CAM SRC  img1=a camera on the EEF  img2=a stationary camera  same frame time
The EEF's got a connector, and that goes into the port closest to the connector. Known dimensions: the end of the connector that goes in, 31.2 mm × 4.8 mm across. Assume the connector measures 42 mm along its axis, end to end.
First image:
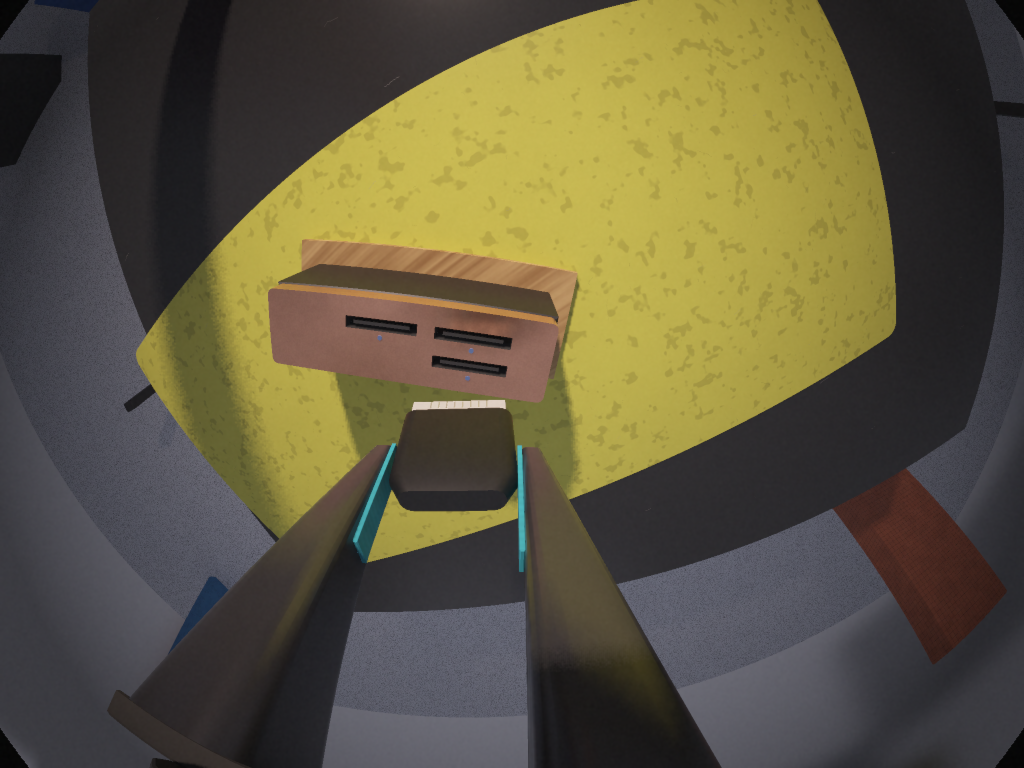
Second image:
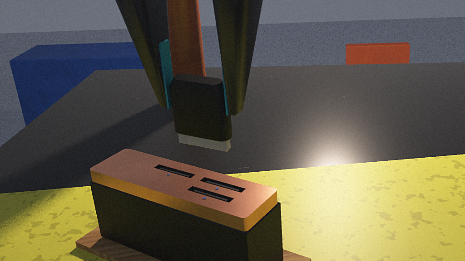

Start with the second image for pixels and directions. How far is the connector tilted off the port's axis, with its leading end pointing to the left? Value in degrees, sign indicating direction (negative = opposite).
0
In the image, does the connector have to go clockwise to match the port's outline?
Yes.
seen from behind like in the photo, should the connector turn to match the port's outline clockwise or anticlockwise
clockwise
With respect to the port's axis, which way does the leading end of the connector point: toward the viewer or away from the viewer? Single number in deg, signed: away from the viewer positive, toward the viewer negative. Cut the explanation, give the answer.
6
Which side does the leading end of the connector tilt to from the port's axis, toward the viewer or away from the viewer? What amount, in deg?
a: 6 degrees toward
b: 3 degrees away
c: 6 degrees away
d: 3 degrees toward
c
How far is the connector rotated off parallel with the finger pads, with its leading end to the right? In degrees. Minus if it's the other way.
-3
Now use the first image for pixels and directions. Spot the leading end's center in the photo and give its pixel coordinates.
[459, 406]
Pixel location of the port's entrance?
[469, 366]
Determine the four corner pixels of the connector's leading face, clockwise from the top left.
[414, 401], [505, 399], [505, 410], [415, 413]
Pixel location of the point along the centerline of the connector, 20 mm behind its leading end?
[456, 445]
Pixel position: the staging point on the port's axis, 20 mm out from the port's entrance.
[463, 388]
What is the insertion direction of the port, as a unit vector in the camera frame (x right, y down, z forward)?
[0.00, -0.45, 0.89]
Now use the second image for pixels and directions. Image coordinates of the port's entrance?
[210, 194]
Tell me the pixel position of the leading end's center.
[204, 145]
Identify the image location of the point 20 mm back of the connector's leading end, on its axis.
[201, 115]
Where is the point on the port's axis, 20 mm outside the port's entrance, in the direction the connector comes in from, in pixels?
[206, 164]
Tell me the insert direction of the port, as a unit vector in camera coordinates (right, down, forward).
[0.08, 0.91, 0.41]
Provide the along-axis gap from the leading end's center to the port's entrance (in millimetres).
33
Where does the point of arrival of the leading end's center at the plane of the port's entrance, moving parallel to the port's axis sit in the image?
[210, 194]
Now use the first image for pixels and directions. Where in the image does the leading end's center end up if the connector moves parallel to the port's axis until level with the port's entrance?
[469, 366]
